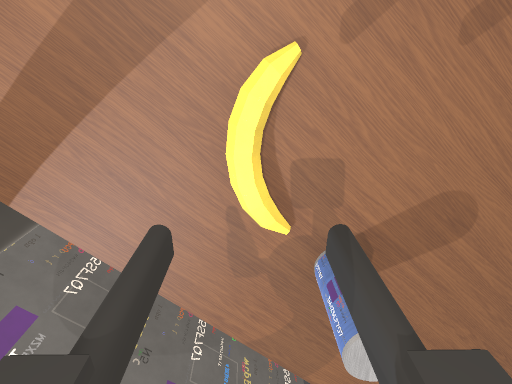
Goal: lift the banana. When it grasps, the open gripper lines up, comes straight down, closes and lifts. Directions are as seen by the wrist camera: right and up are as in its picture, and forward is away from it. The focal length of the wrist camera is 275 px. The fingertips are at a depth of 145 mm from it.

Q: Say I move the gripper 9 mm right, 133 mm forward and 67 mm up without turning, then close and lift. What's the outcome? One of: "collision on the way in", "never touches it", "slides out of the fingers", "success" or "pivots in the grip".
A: success
